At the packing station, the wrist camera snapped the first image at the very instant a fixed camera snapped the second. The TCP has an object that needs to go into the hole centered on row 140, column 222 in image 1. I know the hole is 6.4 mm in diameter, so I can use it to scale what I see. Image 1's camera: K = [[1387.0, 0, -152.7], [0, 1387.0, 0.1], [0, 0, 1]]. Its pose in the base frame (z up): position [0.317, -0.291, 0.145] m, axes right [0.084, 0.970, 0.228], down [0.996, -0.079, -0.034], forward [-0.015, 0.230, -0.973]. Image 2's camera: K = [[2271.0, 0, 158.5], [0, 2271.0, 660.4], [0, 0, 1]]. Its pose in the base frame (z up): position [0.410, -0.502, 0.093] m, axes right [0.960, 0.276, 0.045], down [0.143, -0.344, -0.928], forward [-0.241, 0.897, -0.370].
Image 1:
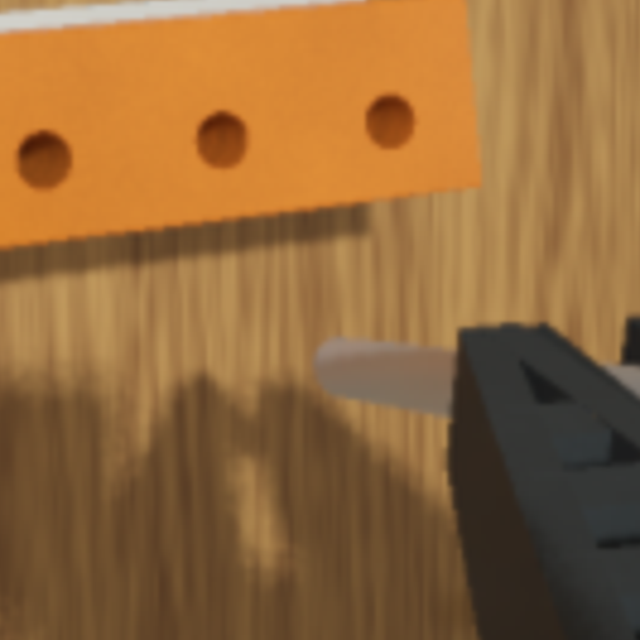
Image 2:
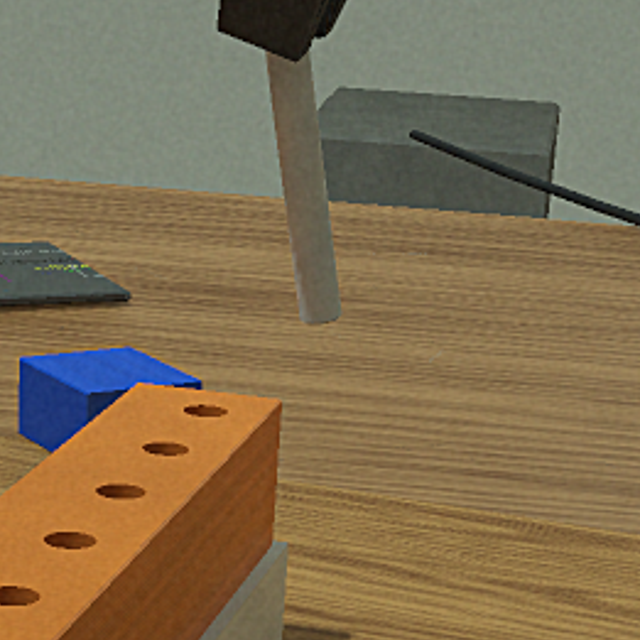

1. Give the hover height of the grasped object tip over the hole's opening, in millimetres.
20.1 mm

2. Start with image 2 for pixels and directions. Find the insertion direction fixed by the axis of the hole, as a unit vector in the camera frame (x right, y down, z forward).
[-0.05, 0.93, 0.37]

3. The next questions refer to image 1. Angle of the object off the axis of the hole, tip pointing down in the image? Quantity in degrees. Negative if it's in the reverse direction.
7

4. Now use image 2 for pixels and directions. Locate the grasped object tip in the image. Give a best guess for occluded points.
(321, 319)

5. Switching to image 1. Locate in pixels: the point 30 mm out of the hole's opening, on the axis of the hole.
(389, 162)

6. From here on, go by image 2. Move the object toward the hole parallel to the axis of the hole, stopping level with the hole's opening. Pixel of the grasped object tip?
(310, 468)

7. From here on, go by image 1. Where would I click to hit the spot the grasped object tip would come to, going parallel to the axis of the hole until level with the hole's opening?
(233, 325)

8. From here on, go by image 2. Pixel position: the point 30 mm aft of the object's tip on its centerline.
(291, 87)

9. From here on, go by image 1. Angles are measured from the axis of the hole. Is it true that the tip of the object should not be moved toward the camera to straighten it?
No

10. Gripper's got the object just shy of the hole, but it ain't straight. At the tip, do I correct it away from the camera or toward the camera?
Toward

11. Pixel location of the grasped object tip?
(339, 366)

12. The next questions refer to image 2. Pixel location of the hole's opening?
(165, 448)

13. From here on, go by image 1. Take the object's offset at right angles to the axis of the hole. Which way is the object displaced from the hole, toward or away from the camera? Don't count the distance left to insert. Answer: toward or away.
away

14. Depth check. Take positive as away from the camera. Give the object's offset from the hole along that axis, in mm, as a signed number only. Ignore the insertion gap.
+6.3
